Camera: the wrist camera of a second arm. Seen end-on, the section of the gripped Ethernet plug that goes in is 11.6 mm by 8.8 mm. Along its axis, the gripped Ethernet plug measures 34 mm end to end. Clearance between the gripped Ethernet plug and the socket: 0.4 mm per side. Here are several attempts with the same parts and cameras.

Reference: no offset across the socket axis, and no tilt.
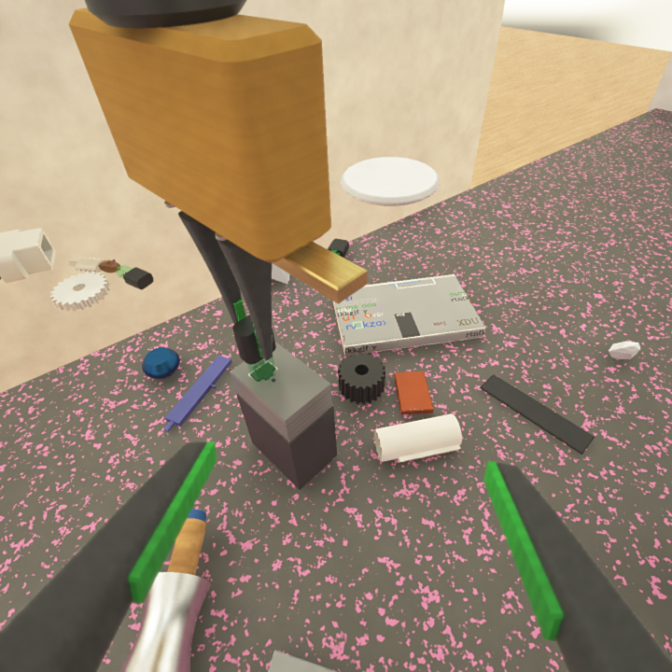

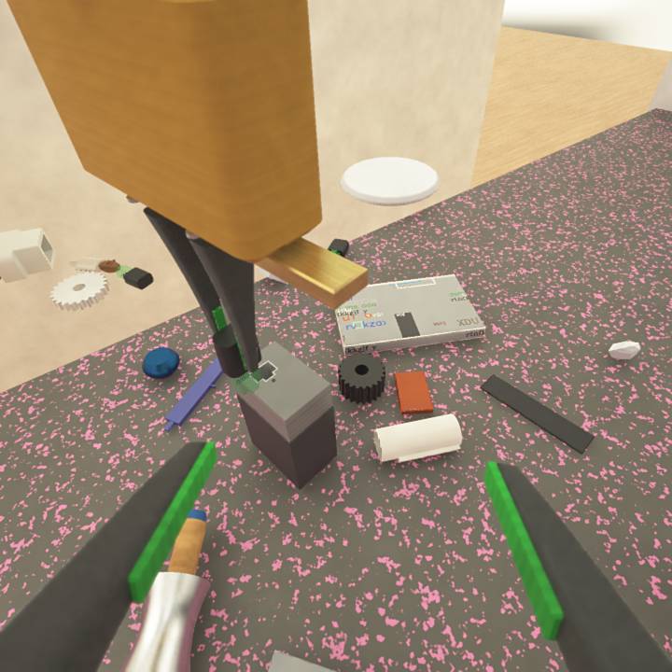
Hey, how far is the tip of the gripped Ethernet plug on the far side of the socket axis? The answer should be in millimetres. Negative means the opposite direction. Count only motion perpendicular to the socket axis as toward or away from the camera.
-16.4
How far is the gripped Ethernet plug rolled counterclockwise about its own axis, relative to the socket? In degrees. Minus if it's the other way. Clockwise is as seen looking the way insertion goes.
3
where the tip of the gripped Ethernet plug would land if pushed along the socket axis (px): (252, 400)

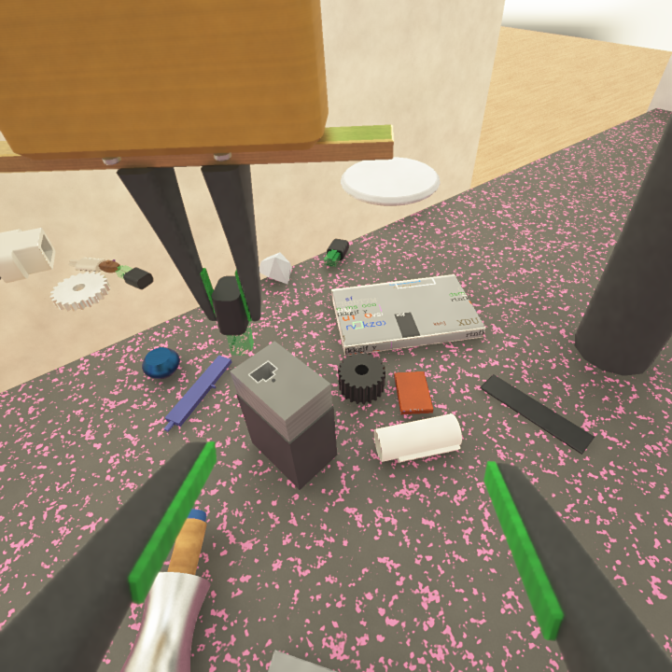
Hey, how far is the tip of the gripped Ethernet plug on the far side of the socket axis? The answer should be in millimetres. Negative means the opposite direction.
-4.9
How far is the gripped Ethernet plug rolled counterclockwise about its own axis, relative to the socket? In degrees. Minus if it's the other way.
41
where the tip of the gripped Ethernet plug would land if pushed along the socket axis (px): (251, 382)

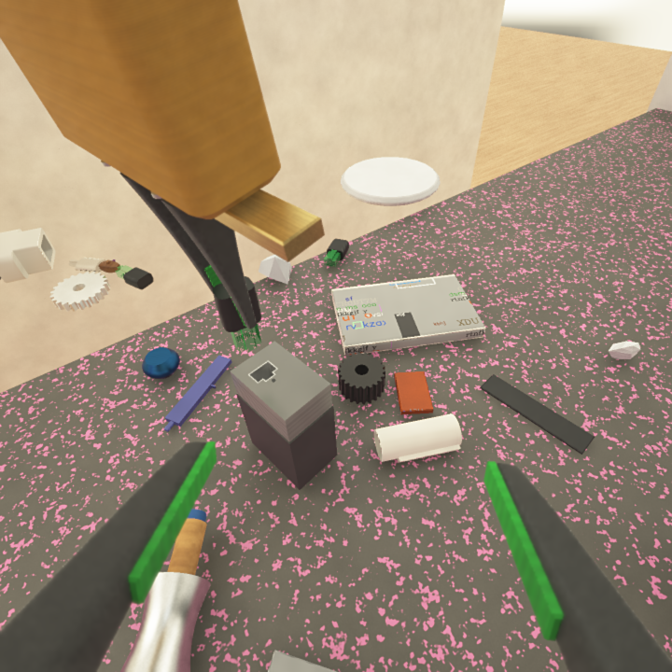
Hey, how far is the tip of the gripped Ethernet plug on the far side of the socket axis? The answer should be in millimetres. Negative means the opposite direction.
-0.3
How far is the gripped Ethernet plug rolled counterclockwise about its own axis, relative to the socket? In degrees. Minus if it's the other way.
-14
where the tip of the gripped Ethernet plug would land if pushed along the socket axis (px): (256, 374)

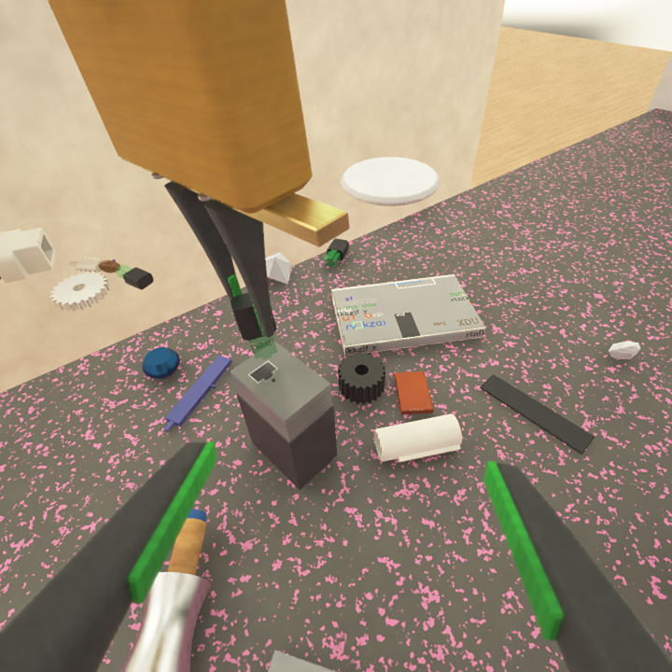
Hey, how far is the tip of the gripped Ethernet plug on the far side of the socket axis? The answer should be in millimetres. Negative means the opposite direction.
4.4
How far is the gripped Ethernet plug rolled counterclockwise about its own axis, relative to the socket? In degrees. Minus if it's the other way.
-28
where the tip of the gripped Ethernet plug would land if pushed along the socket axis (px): (268, 364)

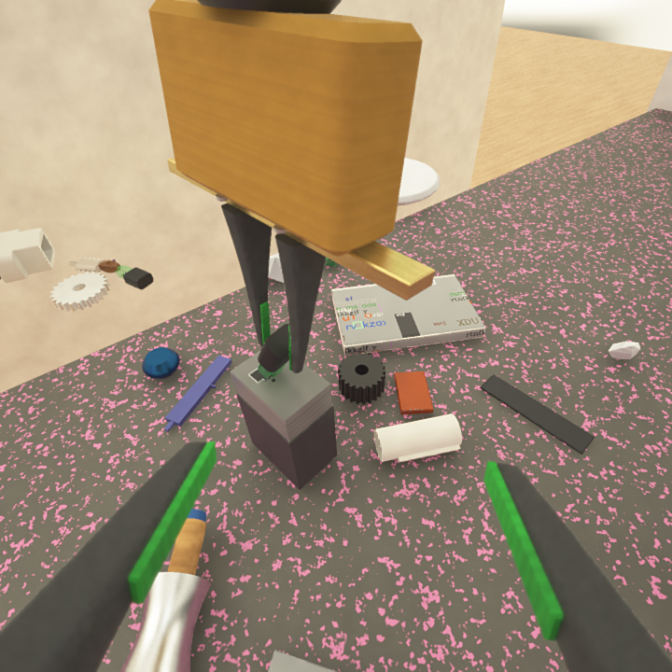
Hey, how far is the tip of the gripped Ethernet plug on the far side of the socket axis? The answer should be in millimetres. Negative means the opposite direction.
-1.4
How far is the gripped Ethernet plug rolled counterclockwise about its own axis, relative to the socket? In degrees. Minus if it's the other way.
5
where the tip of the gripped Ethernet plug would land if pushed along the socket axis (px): (270, 371)

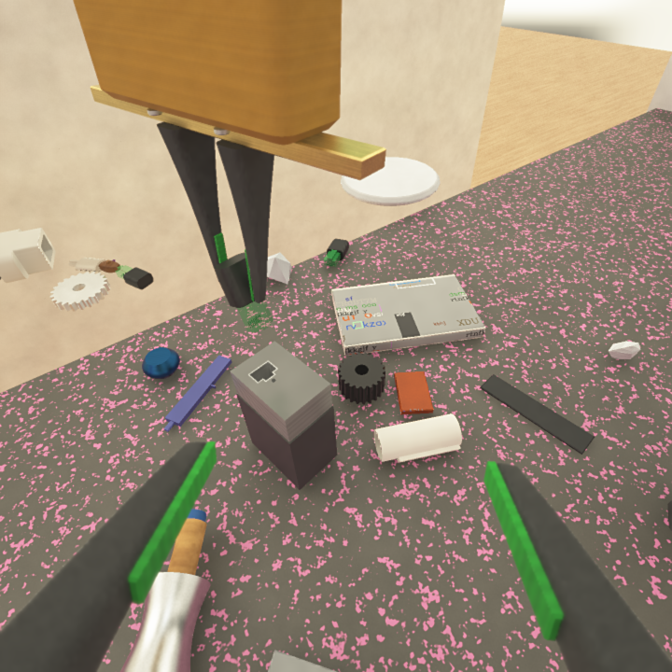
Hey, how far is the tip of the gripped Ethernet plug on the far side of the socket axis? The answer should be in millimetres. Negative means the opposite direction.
2.4
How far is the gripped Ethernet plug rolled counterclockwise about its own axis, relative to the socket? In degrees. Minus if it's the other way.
3
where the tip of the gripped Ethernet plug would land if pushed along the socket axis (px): (269, 366)
